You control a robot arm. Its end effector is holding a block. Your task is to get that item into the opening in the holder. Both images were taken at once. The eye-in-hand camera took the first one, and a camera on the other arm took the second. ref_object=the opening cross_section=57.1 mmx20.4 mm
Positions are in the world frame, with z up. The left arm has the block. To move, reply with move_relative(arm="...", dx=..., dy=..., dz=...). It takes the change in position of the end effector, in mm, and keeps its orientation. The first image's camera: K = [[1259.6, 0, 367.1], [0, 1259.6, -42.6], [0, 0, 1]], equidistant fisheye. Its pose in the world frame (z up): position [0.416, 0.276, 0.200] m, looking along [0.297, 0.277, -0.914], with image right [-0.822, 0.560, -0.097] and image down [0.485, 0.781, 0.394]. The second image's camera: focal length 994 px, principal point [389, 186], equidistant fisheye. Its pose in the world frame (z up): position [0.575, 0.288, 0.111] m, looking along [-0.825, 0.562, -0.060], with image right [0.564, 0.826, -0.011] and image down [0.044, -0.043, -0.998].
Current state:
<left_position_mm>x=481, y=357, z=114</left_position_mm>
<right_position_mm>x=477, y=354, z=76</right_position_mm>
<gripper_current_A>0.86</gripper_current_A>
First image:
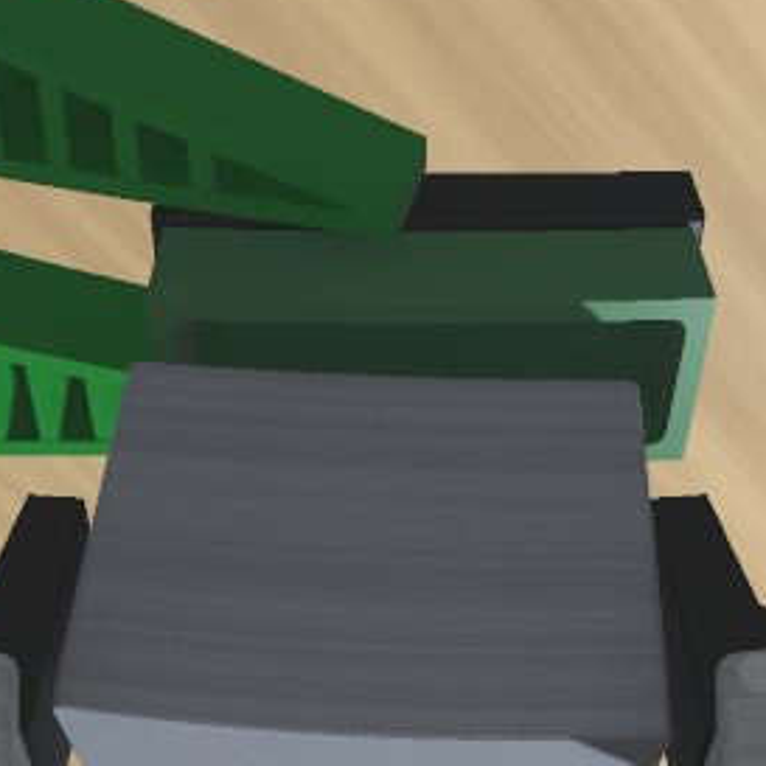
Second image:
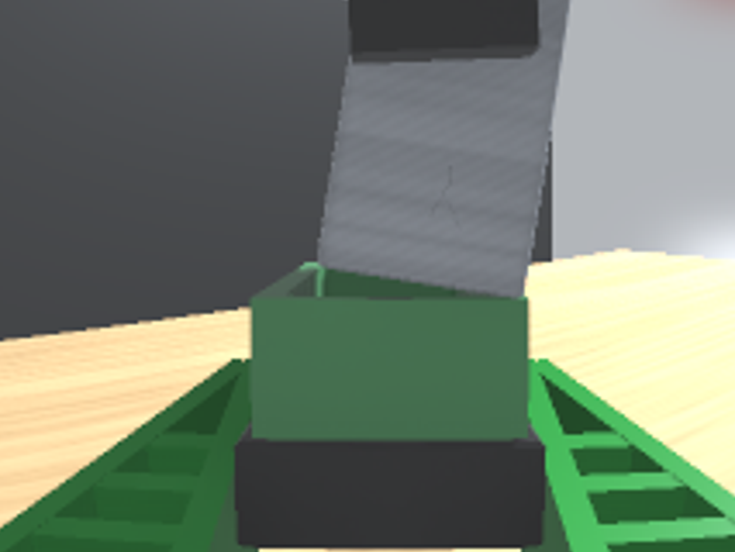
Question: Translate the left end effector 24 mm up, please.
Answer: move_relative(arm="left", dx=0, dy=0, dz=24)

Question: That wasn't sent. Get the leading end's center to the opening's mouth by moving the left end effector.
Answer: move_relative(arm="left", dx=-6, dy=1, dz=-3)
